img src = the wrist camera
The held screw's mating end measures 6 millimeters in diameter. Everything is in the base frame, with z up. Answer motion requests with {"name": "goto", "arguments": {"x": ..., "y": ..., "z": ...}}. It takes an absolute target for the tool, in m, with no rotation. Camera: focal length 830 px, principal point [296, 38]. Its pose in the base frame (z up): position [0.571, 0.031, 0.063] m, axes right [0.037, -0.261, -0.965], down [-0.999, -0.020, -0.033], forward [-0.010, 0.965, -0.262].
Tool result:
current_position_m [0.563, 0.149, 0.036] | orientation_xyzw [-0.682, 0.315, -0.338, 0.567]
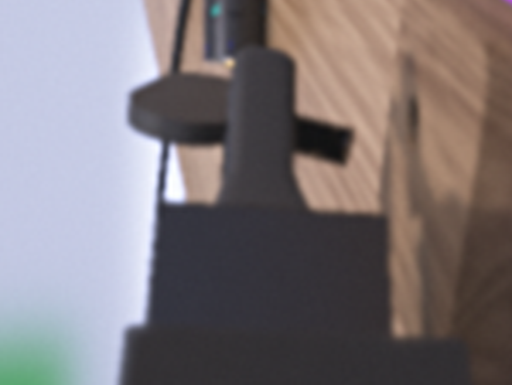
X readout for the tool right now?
0.563
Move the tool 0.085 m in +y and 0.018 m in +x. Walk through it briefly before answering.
Now at [0.563, 0.149, 0.036]
Move by [0.018, 0.085, 0.000]
x: 0.563 + 0.018 = 0.581
y: 0.149 + 0.085 = 0.234
z: 0.036 + 0.000 = 0.036
Final answer: {"name": "goto", "arguments": {"x": 0.581, "y": 0.234, "z": 0.036}}
